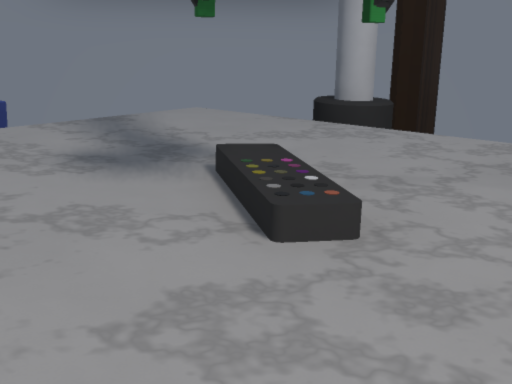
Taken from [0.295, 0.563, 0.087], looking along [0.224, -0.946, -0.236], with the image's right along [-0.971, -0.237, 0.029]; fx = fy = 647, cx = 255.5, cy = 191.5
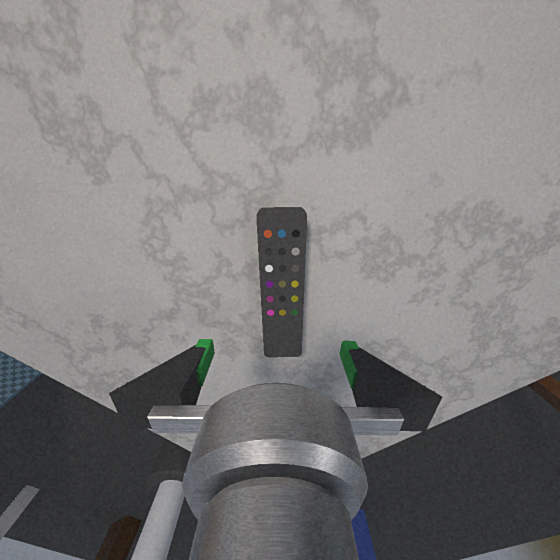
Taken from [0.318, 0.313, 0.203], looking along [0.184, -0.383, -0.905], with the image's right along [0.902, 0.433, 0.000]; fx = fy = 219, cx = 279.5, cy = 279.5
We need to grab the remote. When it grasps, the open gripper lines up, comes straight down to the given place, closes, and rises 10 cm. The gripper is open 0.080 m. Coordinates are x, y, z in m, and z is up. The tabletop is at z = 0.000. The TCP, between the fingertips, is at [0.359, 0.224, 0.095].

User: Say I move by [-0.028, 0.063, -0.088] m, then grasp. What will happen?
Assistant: It's held firmly, and lifts cleanly.

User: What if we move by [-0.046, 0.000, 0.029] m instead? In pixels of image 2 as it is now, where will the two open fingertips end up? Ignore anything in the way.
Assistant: [104, 357] and [273, 359]

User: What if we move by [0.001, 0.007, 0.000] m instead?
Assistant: [219, 339] and [347, 340]
